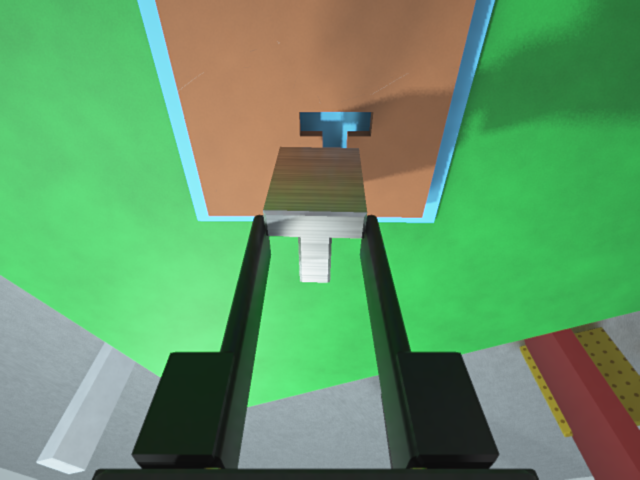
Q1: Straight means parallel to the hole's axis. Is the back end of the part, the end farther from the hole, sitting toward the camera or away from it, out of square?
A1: Away from it

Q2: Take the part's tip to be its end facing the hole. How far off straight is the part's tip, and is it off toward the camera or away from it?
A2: 2°, toward the camera

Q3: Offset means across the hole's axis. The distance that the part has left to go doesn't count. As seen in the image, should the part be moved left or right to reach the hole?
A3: Right

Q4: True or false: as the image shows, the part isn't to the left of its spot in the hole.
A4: False

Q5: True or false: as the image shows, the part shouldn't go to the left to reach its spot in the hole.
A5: True

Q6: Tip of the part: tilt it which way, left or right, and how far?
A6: 2° to the left

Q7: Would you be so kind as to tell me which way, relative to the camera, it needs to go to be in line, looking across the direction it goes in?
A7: Toward the camera
